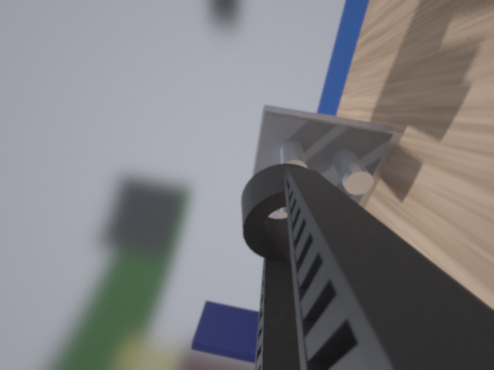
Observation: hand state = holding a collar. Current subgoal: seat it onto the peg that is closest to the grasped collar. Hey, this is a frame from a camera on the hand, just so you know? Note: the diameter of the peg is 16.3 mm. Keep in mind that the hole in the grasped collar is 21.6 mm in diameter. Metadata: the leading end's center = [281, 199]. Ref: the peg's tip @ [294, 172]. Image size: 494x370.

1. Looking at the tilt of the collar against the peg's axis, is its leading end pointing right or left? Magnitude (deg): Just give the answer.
10.1° left
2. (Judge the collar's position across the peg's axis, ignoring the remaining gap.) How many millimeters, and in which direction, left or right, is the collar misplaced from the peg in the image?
7.5 mm, left
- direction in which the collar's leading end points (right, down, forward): [-0.06, -0.53, 0.84]
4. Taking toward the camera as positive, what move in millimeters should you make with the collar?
-9.9 mm
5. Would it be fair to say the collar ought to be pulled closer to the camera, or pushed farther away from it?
pushed
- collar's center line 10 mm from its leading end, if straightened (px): [281, 213]
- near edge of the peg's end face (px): [293, 160]
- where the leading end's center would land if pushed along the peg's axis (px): [280, 158]
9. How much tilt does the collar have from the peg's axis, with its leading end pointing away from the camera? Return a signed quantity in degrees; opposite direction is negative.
-3.9
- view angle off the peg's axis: 26.8°
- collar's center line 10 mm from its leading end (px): [286, 214]
